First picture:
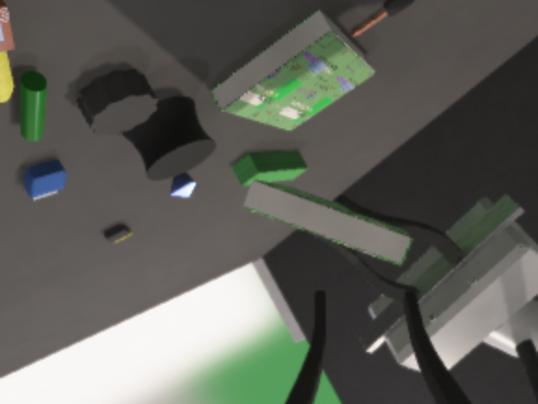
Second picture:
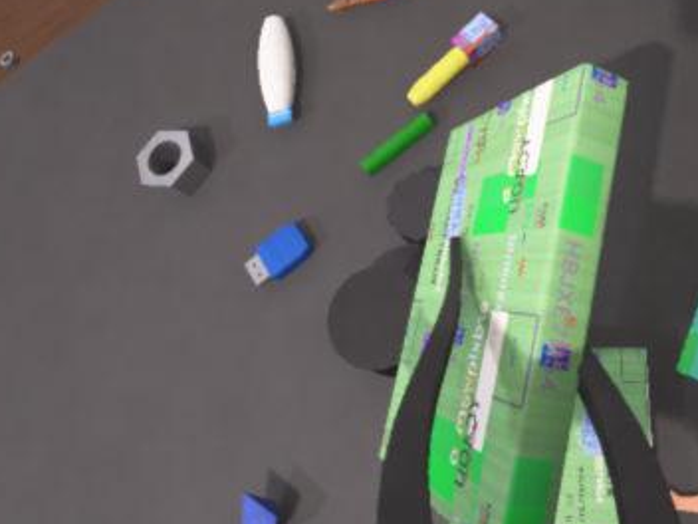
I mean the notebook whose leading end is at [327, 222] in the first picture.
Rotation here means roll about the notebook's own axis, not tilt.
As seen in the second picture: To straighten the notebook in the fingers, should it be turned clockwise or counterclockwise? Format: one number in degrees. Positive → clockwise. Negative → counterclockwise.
-23.4
